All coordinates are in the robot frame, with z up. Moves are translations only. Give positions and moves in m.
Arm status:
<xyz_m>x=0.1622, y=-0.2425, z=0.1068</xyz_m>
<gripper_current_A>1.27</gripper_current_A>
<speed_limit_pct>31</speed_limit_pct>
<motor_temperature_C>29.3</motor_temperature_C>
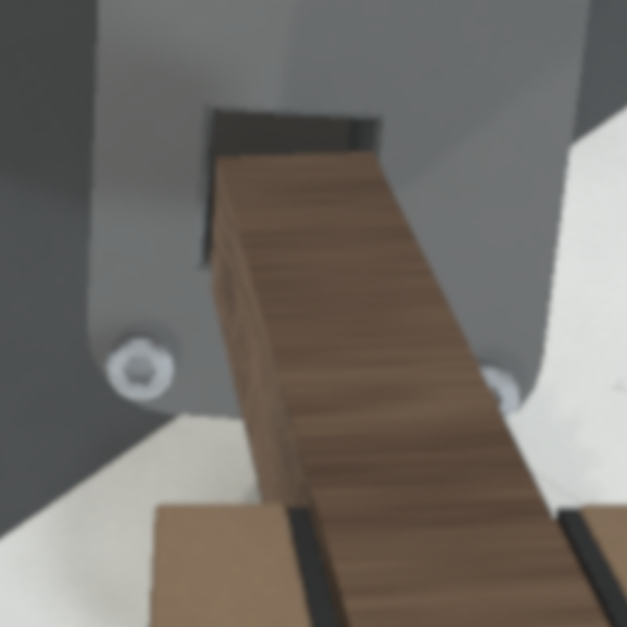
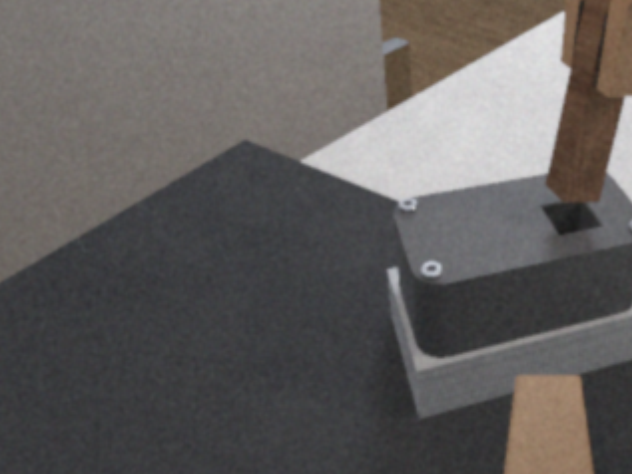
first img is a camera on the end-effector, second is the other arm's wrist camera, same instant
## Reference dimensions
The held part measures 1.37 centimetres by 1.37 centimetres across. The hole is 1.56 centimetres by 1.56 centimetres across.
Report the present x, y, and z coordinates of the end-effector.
x=0.1622, y=-0.2425, z=0.1068

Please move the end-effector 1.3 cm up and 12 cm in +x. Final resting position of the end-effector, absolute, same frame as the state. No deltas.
x=0.2822, y=-0.2425, z=0.1198

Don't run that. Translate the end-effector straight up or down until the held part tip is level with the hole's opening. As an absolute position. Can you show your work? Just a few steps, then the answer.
Now at x=0.1622, y=-0.2425, z=0.1068
Move by x=0.0000, y=0.0000, z=-0.0097
x: 0.1622 + 0.0000 = 0.1622
y: -0.2425 + 0.0000 = -0.2425
z: 0.1068 - 0.0097 = 0.0971
=> x=0.1622, y=-0.2425, z=0.0971
